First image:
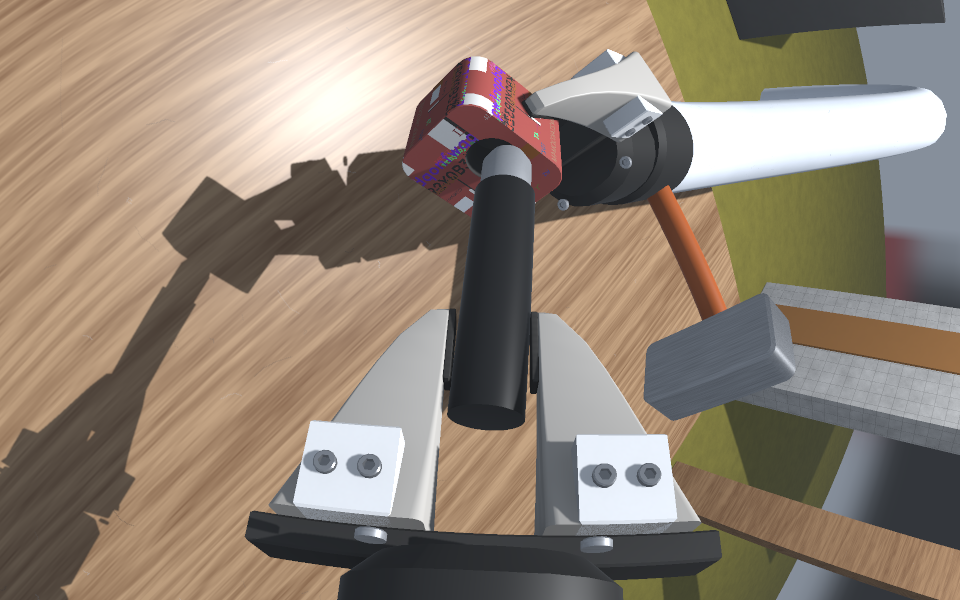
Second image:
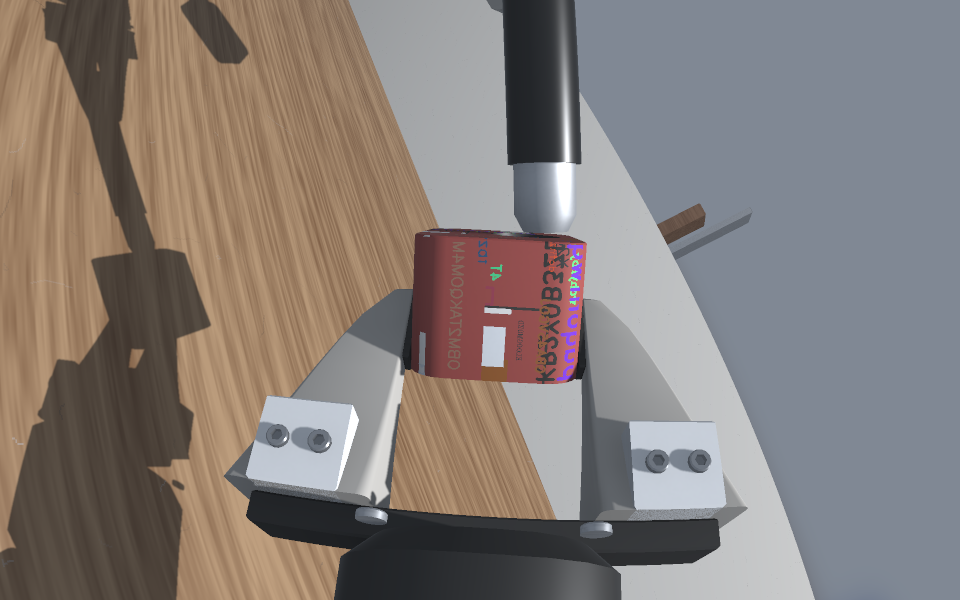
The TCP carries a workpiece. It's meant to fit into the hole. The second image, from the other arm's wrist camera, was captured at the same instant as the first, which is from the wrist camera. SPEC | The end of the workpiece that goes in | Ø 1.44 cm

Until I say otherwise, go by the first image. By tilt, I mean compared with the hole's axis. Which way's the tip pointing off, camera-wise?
Toward the camera.

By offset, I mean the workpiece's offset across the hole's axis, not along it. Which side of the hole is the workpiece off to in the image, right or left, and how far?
Right, 4.4 mm

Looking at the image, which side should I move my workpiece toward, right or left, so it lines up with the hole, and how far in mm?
Left, 4.4 mm

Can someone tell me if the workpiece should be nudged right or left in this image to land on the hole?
It should be nudged left.

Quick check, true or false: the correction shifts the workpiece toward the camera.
False

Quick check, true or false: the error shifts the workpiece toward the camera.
True
